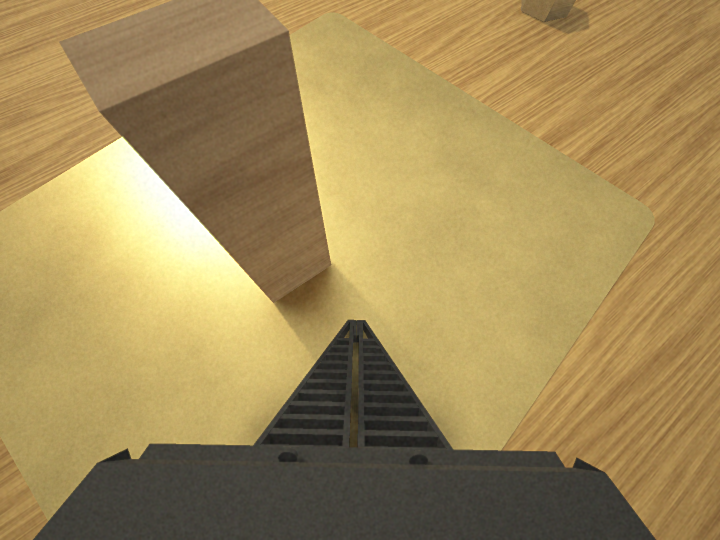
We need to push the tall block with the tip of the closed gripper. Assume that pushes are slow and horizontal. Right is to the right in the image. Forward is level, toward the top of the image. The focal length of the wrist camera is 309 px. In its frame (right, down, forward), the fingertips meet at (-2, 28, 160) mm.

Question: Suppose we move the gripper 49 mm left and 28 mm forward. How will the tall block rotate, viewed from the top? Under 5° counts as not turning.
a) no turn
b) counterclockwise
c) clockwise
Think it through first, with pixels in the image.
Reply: The push goes from (356, 323) to (267, 272).
In the image, it goes mostly left.
The center of mass is at (262, 208). Projected to the push's height, it's at (290, 264).
The push's line passes below the center of mass.
Pushing left, below the center of mass, turns it clockwise.
Answer: c
